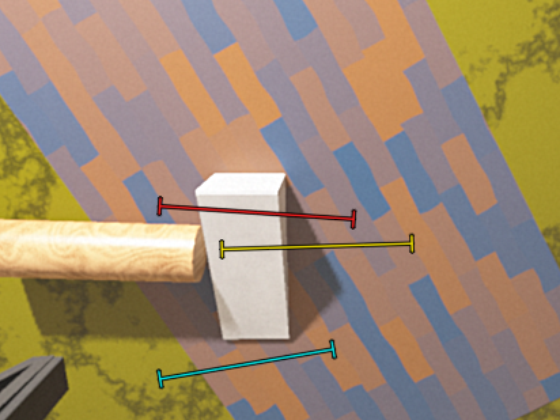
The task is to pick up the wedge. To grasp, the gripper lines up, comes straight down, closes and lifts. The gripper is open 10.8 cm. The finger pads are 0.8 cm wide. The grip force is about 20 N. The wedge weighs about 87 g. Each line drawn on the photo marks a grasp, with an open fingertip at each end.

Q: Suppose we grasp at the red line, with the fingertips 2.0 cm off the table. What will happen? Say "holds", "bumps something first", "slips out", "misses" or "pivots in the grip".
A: holds
